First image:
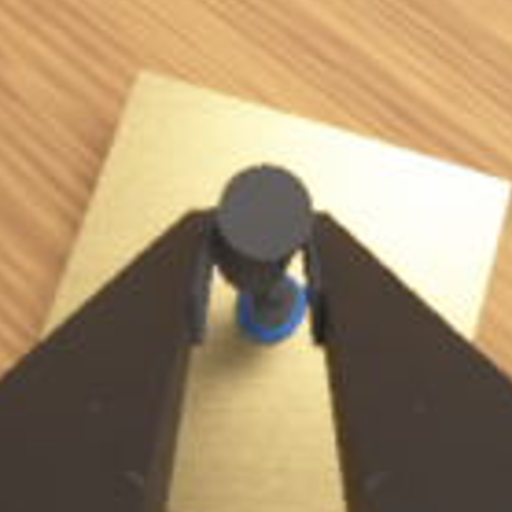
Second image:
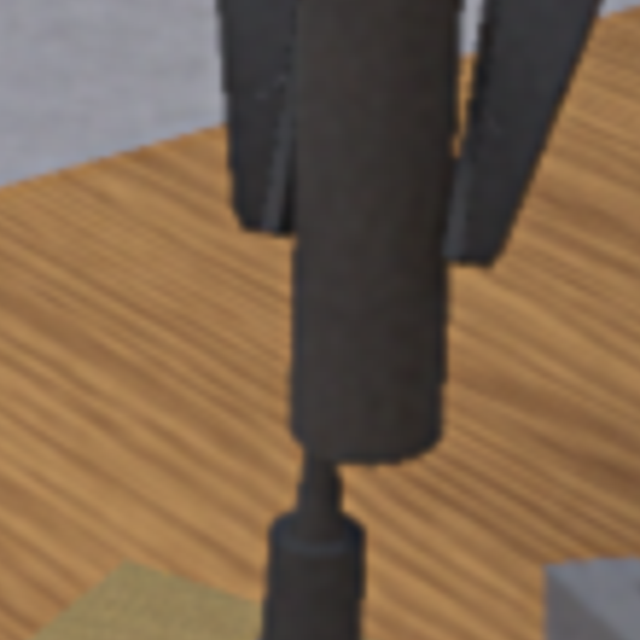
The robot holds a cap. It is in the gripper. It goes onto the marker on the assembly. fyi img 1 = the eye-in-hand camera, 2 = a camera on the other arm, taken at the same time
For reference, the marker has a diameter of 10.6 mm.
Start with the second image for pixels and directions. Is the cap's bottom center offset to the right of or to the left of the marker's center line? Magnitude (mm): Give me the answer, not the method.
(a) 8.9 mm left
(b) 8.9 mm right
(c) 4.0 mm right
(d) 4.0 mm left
c

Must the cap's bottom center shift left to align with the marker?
Yes

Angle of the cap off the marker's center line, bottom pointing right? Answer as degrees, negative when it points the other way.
+1

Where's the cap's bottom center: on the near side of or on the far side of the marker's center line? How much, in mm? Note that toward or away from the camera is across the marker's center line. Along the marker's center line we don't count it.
7.0 mm to the near side

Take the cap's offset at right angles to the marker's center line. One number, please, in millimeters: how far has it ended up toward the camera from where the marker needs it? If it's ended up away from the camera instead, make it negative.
+7.0 mm
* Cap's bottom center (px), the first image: (252, 256)
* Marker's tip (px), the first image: (276, 291)
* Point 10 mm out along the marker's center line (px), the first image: (279, 286)
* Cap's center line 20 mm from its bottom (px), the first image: (257, 240)
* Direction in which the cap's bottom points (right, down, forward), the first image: [-0.06, 0.28, 0.96]
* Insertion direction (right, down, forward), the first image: [-0.04, 0.27, 0.96]
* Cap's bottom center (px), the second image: (365, 430)
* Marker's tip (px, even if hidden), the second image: (323, 431)
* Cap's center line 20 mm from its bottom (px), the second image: (372, 234)
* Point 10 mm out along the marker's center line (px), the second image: (328, 337)
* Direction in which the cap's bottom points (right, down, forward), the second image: [-0.01, 0.92, 0.38]
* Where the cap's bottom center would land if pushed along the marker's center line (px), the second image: (363, 469)
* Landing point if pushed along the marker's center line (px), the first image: (251, 259)
